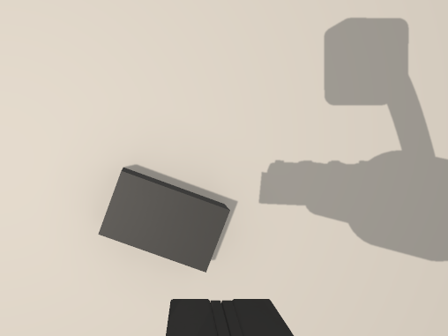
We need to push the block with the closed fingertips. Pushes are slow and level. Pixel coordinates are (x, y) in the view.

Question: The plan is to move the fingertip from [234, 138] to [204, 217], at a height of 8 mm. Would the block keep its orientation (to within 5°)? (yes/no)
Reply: no
